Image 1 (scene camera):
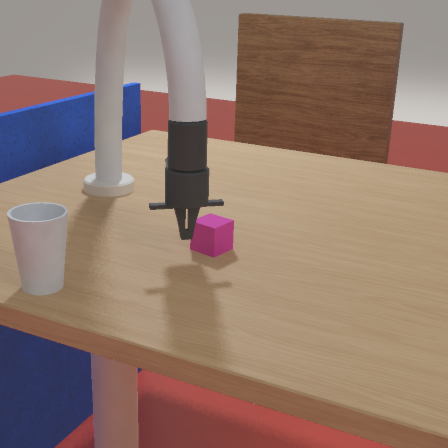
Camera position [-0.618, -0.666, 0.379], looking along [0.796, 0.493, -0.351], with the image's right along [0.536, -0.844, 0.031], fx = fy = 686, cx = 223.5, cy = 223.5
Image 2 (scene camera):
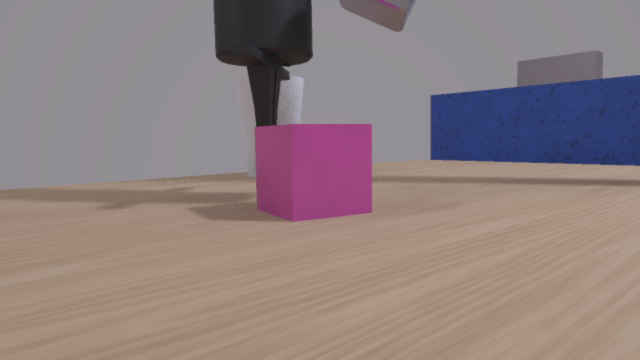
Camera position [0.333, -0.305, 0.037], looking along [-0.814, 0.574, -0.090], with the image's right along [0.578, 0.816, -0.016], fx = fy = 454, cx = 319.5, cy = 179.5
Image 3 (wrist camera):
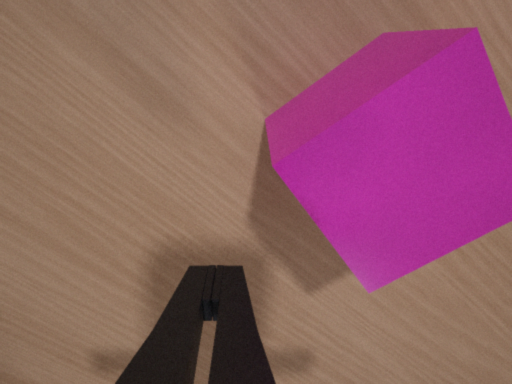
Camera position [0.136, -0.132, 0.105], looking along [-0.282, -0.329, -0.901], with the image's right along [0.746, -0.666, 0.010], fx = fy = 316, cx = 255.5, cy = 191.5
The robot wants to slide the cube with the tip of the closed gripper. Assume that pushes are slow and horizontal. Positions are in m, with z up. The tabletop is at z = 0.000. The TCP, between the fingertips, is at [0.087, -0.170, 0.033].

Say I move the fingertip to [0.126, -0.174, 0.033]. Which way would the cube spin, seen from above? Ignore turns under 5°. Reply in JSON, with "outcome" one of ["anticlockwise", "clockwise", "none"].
{"outcome": "none"}

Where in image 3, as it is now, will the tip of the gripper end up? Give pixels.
[333, 203]

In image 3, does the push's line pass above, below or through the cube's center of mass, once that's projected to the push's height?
Through it

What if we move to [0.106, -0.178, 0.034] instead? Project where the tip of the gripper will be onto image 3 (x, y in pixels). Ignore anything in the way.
[285, 257]

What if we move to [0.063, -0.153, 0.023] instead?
[127, 262]
